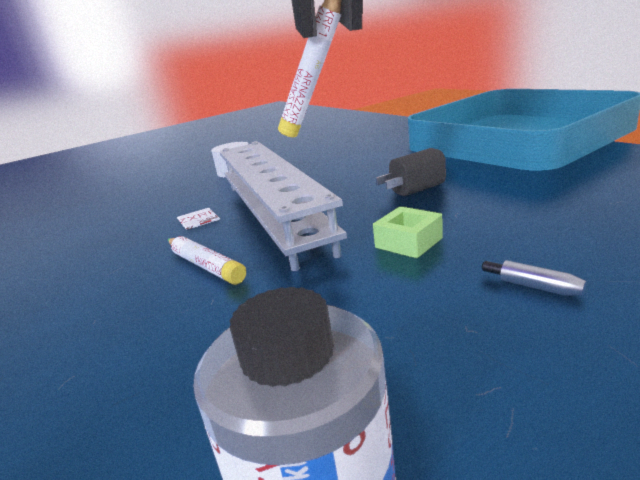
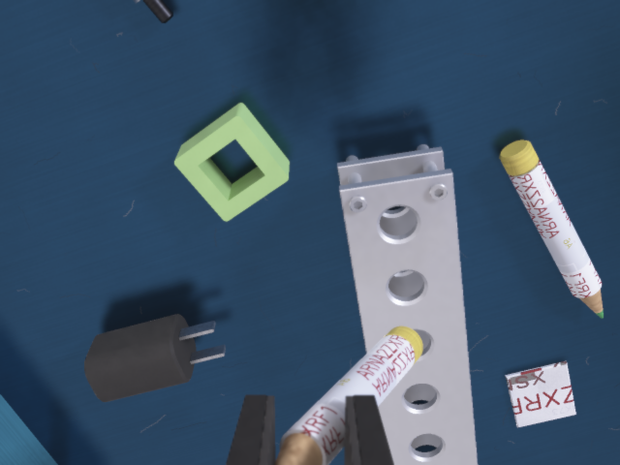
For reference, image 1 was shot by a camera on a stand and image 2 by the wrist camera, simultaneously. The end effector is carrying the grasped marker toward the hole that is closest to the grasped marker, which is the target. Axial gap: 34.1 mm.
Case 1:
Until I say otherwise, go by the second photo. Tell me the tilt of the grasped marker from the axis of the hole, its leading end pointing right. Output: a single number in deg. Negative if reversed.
23.5

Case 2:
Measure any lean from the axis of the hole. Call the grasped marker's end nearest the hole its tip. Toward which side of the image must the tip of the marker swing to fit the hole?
Left

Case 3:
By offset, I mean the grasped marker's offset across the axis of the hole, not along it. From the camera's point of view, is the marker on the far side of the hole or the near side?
The near side

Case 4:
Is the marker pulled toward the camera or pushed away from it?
pulled

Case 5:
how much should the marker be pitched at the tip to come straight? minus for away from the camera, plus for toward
+18.1°

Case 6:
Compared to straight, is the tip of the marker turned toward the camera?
No

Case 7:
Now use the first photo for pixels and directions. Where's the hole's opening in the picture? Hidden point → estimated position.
(289, 187)

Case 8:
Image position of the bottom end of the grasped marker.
(287, 133)

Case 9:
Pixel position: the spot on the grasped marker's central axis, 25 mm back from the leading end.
(300, 94)

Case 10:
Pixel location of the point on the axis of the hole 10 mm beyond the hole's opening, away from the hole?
(286, 172)

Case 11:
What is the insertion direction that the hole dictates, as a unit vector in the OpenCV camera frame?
[0.14, 0.90, 0.42]

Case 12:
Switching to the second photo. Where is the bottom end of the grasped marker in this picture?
(405, 343)

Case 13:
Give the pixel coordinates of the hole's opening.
(406, 287)

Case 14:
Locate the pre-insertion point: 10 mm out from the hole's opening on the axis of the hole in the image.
(410, 302)

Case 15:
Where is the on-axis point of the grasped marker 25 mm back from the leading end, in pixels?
(376, 374)

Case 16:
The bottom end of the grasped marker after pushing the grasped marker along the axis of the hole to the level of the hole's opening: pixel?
(394, 287)

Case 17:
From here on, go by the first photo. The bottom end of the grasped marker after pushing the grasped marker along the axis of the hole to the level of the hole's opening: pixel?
(296, 186)

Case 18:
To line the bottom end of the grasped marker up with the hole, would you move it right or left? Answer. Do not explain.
left

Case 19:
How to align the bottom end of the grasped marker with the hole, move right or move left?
left
